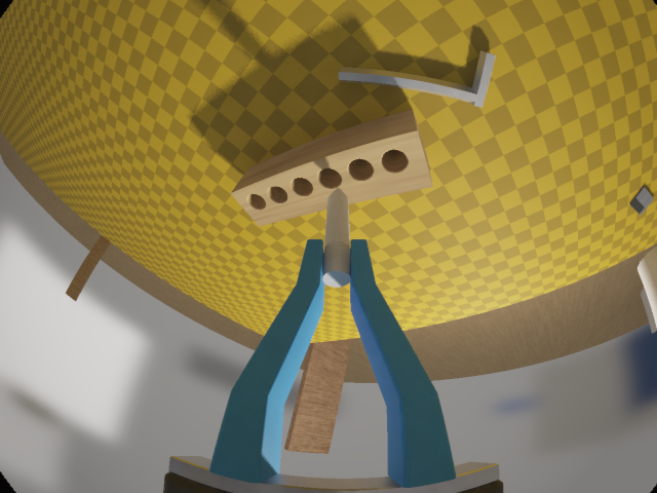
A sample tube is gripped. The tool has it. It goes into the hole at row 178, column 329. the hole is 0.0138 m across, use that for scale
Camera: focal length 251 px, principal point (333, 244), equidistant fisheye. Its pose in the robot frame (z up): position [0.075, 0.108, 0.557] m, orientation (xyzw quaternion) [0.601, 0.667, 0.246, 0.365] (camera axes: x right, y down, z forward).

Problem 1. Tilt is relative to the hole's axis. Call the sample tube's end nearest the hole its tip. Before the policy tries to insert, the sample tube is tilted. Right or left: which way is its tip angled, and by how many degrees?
Left, 8 degrees

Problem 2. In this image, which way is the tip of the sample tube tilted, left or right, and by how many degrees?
Left, 8 degrees

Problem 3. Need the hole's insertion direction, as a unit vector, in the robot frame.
[0.00, 0.00, -1.00]

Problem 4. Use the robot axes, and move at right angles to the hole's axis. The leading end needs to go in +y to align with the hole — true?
no

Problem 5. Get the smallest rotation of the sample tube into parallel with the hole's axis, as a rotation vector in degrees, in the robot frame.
[10, 5, 0]

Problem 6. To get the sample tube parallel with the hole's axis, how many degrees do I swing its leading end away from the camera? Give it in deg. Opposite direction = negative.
-7

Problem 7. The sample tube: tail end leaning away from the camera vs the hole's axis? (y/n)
no

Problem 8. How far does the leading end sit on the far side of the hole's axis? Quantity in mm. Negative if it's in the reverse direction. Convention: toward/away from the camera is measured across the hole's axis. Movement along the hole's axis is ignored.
+2.3
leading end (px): (338, 189)
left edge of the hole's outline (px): (317, 175)
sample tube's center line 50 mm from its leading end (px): (337, 257)
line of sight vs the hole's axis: 38 degrees
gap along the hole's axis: 4.4 mm
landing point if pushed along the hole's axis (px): (339, 185)
